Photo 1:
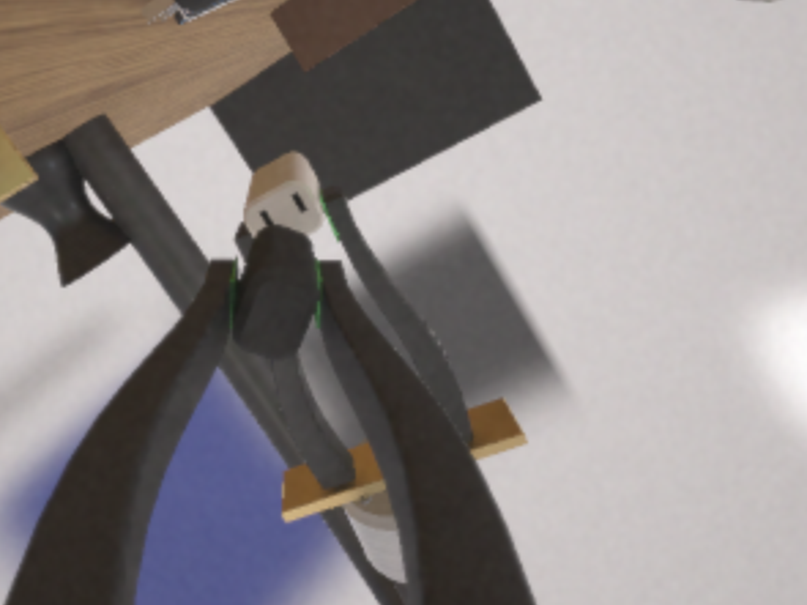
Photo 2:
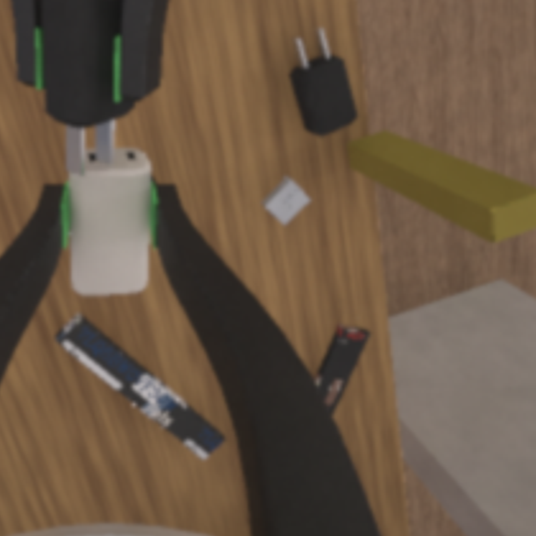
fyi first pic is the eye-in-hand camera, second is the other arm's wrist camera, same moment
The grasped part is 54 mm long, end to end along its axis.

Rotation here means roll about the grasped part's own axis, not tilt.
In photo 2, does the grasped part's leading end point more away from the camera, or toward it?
Away

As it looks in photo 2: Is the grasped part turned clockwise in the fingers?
Yes
